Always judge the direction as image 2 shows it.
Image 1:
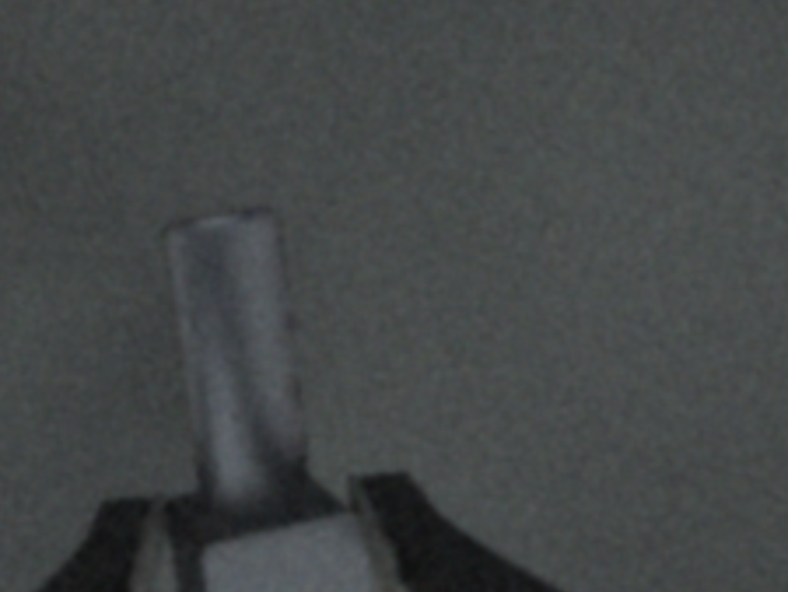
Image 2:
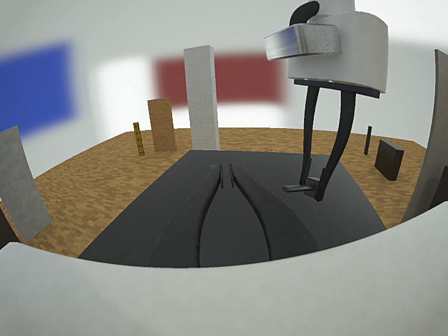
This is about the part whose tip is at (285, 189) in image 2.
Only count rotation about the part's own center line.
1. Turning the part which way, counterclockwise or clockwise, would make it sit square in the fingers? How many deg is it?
Clockwise, 16°
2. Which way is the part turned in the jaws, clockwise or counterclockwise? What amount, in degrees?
Counterclockwise, 16°
